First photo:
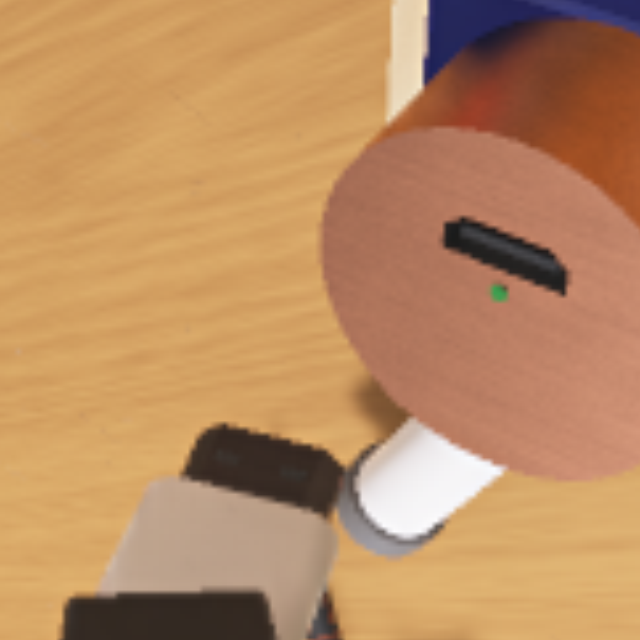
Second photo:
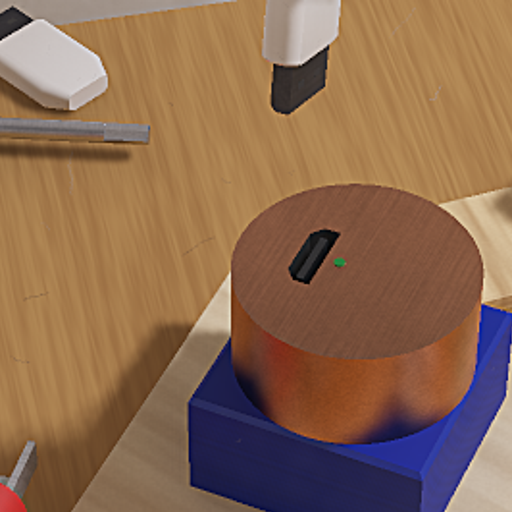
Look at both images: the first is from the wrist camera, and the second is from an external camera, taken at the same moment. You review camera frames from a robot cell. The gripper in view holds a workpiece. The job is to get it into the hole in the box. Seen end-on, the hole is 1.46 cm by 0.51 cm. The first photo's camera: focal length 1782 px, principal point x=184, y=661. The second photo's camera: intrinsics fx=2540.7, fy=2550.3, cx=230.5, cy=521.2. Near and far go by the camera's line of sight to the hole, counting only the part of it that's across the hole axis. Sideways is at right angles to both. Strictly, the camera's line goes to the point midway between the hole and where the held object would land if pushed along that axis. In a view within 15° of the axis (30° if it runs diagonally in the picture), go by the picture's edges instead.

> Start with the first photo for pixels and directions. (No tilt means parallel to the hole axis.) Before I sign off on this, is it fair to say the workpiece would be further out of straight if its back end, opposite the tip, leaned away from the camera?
No
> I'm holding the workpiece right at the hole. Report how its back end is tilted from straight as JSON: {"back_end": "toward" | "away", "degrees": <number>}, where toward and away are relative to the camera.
{"back_end": "toward", "degrees": 10}
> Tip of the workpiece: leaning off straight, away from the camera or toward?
Away
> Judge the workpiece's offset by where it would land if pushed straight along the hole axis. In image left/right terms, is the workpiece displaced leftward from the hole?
Yes
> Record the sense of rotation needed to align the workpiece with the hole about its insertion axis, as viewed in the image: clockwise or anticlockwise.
anticlockwise
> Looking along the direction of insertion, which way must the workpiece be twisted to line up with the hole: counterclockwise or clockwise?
counterclockwise
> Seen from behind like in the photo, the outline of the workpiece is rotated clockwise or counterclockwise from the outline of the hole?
clockwise
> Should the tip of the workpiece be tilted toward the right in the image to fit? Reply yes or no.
yes
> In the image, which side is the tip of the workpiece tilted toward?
Left
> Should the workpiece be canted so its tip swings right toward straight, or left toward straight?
Right
